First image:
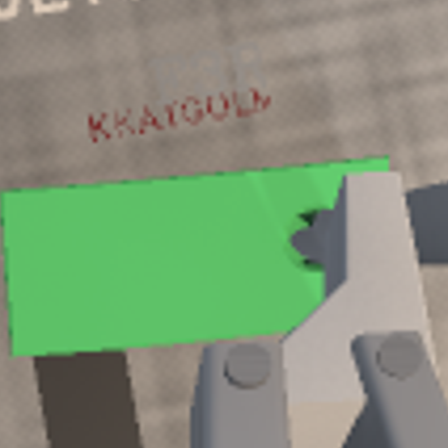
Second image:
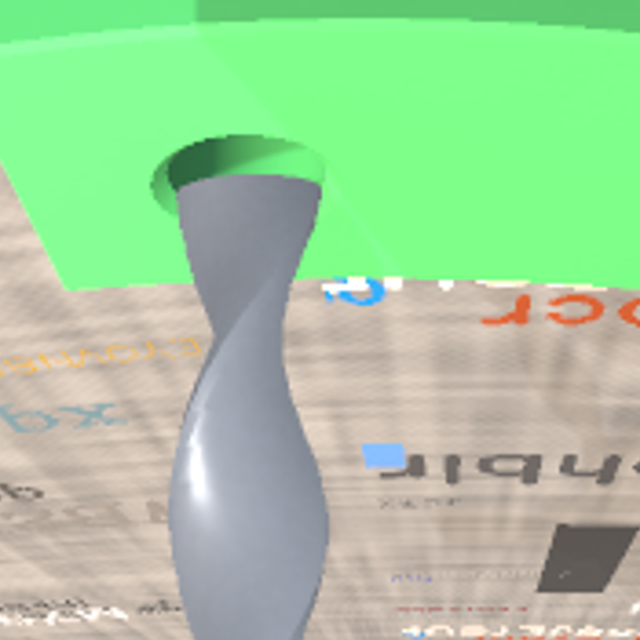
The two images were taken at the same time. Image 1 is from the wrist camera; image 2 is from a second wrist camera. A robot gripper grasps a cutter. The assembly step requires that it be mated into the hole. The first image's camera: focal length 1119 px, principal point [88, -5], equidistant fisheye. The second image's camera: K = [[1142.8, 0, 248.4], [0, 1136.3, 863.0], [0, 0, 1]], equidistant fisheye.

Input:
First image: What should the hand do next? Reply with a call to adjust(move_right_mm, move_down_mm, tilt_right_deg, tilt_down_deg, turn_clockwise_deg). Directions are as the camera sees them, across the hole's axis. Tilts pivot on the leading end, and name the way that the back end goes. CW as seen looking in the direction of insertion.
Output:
adjust(0.2, 0.2, 0, 0, 0)
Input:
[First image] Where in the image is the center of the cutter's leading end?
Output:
[315, 237]
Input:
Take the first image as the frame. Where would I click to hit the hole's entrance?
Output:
[315, 238]
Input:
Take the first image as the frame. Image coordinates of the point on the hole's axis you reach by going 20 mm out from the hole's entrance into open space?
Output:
[341, 236]
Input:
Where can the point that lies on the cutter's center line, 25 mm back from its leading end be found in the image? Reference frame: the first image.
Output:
[347, 234]
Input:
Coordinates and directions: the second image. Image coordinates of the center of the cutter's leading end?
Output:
[248, 191]
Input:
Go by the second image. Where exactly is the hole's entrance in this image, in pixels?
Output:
[246, 187]
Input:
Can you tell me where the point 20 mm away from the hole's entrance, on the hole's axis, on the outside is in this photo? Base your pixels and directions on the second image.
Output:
[243, 466]
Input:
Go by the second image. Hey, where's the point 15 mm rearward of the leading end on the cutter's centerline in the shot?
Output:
[248, 393]
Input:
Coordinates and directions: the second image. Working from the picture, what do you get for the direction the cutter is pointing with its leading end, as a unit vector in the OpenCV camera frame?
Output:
[0.00, -1.00, -0.01]
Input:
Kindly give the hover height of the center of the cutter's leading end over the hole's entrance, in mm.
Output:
0
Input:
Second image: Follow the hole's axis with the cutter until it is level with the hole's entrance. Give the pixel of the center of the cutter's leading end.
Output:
[248, 189]
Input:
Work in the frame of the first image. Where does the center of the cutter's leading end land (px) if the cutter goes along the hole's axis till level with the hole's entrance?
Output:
[314, 237]
